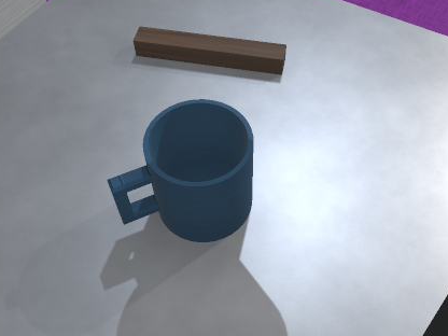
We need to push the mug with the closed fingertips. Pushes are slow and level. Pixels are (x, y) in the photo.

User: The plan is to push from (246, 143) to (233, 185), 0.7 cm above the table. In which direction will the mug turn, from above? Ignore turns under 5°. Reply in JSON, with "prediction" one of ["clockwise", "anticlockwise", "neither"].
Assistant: {"prediction": "clockwise"}

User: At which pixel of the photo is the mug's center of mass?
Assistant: (194, 179)

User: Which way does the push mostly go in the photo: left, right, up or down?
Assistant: down
